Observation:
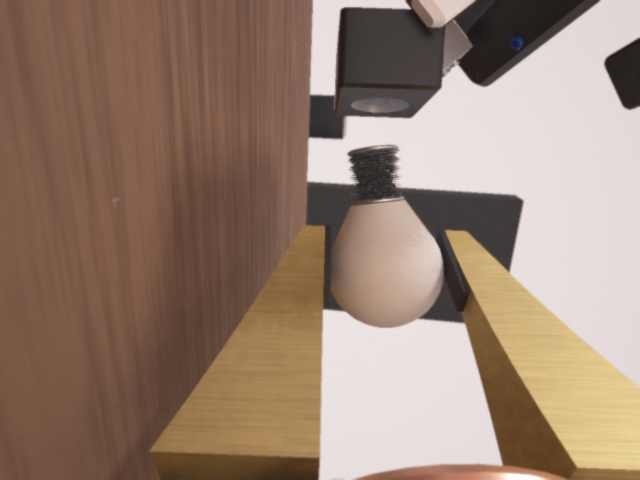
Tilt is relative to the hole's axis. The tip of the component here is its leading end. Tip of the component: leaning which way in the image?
Left
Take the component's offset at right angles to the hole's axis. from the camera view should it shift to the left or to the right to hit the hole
to the right
